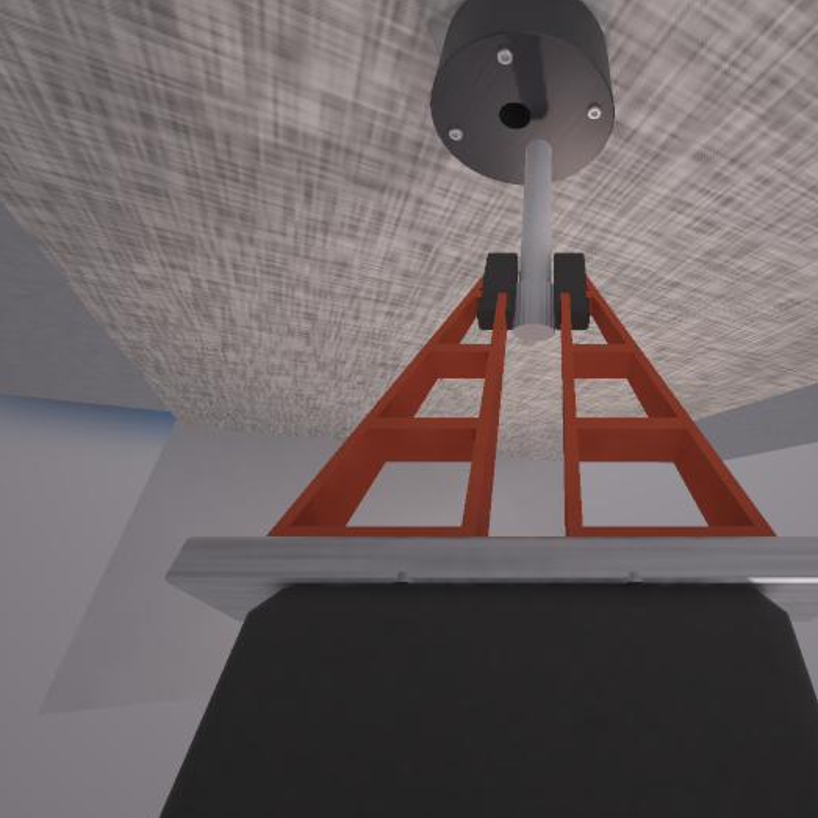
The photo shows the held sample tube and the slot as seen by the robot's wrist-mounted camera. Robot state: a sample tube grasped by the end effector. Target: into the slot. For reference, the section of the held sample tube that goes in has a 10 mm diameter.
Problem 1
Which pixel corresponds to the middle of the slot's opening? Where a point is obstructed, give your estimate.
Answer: (515, 116)

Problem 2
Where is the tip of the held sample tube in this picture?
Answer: (538, 148)

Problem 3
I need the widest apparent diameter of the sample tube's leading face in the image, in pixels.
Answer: 23 px

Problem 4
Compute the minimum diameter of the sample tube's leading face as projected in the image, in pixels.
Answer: 18 px

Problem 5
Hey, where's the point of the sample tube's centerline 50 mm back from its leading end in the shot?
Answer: (535, 254)

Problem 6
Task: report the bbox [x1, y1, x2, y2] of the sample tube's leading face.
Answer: [527, 139, 550, 157]

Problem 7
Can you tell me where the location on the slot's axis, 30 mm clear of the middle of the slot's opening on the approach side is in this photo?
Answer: (510, 171)

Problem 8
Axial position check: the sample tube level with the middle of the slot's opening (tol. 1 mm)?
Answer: no

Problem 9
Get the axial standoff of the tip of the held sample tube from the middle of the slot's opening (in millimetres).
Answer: 10 mm

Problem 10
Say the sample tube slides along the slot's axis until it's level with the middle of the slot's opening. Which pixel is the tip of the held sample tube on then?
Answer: (539, 132)

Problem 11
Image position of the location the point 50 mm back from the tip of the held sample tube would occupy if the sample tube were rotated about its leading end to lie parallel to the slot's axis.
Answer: (535, 254)

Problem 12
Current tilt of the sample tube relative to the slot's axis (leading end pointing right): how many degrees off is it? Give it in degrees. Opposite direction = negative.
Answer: 0

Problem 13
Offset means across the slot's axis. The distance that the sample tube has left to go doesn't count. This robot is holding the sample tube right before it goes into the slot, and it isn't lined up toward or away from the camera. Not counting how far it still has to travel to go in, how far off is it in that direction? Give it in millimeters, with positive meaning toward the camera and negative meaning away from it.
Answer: -7 mm

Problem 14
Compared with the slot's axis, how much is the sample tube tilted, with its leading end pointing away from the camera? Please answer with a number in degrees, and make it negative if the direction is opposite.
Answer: 0

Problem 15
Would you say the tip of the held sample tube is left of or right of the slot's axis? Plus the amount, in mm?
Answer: right, 10 mm
